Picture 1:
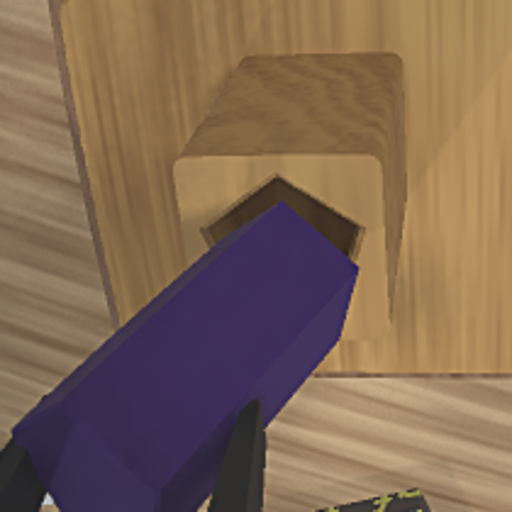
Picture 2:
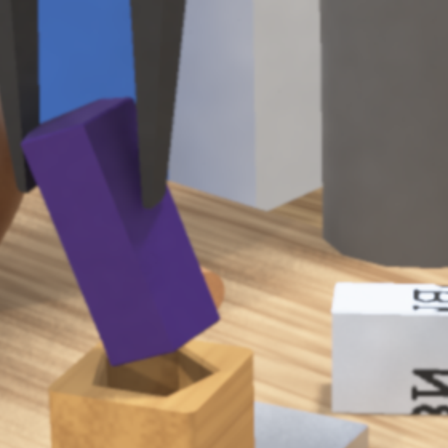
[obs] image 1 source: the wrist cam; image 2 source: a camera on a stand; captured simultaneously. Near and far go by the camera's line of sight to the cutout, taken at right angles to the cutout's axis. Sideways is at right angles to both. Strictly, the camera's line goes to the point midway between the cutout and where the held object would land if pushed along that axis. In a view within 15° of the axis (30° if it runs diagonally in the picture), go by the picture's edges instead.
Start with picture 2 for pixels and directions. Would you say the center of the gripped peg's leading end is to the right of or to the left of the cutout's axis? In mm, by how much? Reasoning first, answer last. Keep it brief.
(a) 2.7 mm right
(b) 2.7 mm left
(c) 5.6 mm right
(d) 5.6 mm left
Tip at [163, 340], cutout at [152, 369]
Gap along the axis ≈ 7.2 mm
Pushed straight in, it lands at [164, 370]
Its miss has a component of 12.2 px to the right
Scale that way ≈ 4.52 px/mm
Offset = 12.2 / 4.52 = 2.7 mm
Answer: a

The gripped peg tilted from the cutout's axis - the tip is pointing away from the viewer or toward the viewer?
Toward

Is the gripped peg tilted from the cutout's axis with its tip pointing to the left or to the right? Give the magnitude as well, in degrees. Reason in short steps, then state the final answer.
Tip at [163, 340]
50 mm back along its center line: [79, 132]
If it were straight, that would be at [157, 125]
The difference has a component of 78.4 px to the left
At about 4.66 px/mm, that's 78.4 / 4.66 = 16.8 mm
Its back end leans asin(16.8 / 50) = 20° that way, so its tip points to the right
Answer: Right, 20°
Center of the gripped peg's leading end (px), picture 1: [292, 272]
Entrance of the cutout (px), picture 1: [284, 252]
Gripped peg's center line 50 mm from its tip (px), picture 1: [103, 467]
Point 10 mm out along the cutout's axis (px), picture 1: [273, 284]
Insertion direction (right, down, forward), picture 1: [0.00, -0.55, 0.84]
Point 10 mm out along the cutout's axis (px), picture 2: [151, 327]
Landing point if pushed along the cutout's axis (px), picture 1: [299, 250]
